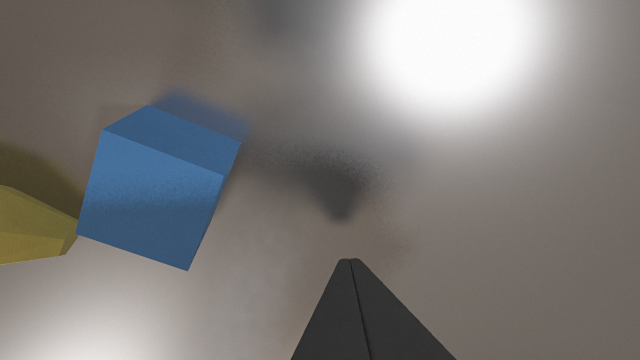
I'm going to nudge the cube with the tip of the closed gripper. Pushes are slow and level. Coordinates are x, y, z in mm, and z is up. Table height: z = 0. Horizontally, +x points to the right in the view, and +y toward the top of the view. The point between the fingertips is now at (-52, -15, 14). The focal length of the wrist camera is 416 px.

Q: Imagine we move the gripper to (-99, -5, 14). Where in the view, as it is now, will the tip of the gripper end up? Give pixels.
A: (178, 233)

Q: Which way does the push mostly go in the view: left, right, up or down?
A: left

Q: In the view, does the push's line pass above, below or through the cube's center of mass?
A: Below it

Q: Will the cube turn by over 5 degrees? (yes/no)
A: yes
